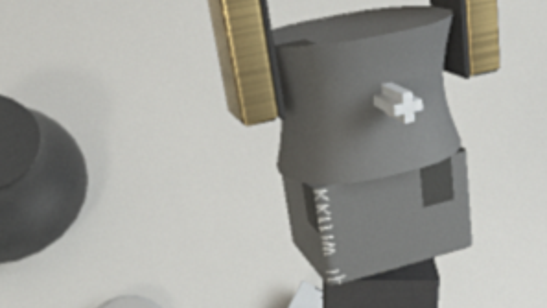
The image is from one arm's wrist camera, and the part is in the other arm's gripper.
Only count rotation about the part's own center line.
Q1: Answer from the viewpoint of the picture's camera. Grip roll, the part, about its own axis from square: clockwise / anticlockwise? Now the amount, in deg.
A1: 0°
